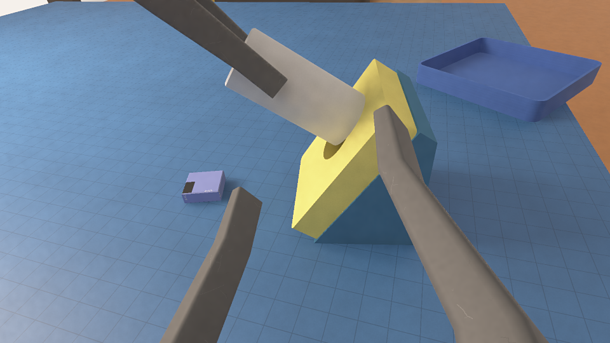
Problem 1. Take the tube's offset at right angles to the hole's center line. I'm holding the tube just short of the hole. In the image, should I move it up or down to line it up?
down
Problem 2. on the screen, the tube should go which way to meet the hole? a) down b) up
a
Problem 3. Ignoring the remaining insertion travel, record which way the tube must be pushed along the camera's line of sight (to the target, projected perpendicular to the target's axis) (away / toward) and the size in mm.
Away, 3 mm
